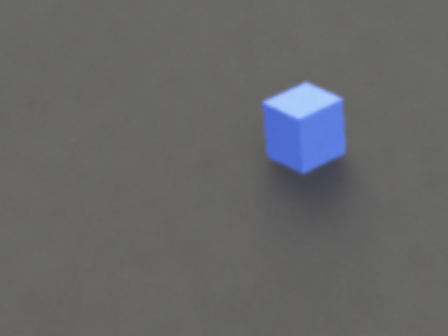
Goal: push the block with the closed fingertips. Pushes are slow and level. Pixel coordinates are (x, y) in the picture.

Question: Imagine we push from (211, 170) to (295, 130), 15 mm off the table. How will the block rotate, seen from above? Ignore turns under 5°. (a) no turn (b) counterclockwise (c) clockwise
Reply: b
